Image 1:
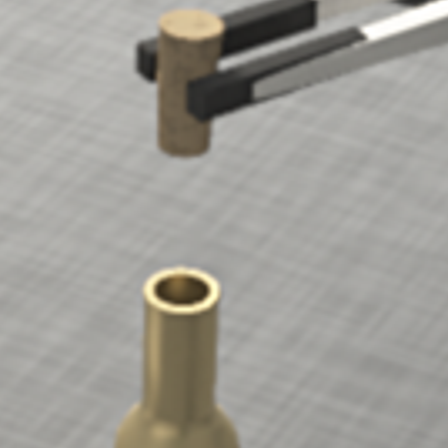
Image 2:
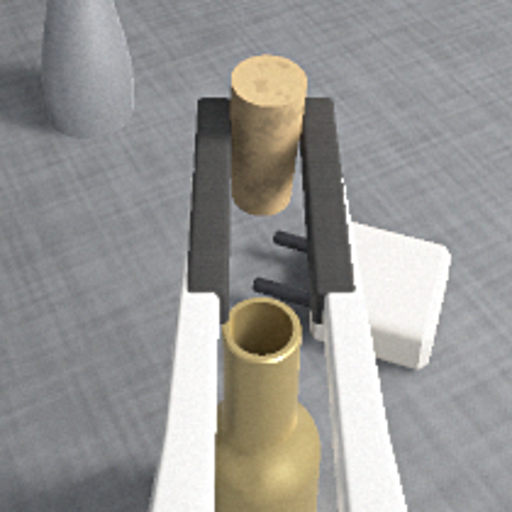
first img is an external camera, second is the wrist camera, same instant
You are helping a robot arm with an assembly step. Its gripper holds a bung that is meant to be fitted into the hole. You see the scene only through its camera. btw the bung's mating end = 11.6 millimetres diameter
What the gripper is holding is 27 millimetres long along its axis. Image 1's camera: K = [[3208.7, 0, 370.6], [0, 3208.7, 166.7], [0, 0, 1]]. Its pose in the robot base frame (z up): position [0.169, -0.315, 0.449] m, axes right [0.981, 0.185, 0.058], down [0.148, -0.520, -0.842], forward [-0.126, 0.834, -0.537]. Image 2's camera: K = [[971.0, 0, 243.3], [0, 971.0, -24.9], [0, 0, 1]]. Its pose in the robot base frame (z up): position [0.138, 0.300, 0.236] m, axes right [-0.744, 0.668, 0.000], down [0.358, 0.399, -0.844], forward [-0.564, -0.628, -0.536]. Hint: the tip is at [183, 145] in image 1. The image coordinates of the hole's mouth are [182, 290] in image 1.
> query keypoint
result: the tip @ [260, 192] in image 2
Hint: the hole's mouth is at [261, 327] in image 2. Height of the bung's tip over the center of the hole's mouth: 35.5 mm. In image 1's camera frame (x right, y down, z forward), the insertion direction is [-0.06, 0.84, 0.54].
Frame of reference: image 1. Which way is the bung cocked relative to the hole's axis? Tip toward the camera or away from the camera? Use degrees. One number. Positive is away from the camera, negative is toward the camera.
-4

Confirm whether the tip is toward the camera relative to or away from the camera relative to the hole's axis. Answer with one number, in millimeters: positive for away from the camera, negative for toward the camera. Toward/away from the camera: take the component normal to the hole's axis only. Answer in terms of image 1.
-1.0

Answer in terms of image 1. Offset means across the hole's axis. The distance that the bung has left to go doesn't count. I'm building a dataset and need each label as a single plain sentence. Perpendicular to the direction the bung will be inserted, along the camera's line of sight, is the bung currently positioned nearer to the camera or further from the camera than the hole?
It is positioned nearer to the camera.
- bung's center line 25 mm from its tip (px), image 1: [190, 32]
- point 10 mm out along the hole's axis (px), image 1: [183, 249]
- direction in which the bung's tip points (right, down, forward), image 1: [-0.08, 0.87, 0.48]
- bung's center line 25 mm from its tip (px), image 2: [268, 88]
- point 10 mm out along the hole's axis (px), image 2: [262, 293]
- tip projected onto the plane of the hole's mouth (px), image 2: [259, 323]
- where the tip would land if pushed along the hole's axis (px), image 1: [179, 292]
